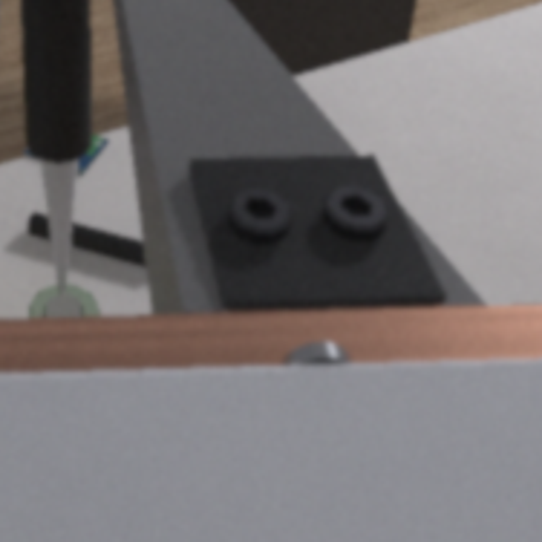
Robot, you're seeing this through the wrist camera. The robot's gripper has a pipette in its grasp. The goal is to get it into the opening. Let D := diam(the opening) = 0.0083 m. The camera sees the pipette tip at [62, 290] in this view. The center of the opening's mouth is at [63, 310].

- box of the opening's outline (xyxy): [43, 294, 83, 326]
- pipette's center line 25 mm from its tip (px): [59, 190]
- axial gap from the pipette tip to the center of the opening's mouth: 2 mm
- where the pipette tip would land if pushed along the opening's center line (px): [62, 297]
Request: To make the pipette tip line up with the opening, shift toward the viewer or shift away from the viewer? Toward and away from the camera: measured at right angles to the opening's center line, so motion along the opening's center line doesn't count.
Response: toward
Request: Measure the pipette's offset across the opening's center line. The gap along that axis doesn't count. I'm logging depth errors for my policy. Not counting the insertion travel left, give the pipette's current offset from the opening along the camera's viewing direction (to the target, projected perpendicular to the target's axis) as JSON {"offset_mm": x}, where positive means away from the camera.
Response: {"offset_mm": 3}
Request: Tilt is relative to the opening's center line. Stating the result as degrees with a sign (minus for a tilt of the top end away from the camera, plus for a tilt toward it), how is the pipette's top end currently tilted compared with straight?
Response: -4°
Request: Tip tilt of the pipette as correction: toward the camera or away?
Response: As correction, the tip should be tilted 4° away from the camera.
